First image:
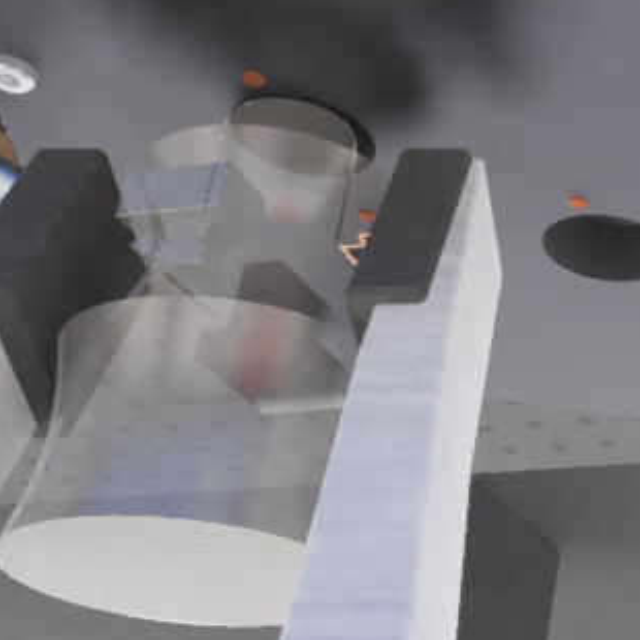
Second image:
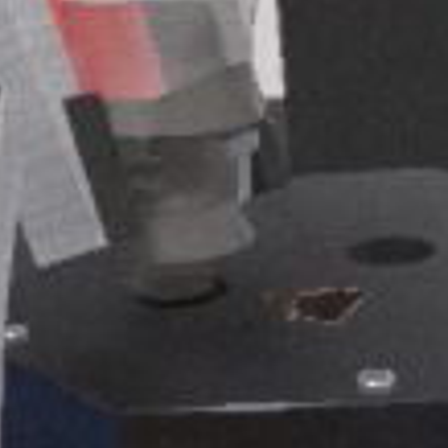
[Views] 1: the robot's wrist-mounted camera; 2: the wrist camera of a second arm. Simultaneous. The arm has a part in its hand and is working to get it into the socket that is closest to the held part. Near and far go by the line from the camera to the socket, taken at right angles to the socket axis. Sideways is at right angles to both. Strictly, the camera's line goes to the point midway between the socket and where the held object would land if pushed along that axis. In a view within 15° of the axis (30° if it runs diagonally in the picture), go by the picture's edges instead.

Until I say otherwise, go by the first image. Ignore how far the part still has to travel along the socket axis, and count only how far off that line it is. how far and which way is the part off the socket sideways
1.1 mm left
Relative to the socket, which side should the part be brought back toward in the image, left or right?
Right
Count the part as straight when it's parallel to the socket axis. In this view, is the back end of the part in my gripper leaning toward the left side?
No
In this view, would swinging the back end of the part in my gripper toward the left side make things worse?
No
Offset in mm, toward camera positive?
1.2 mm
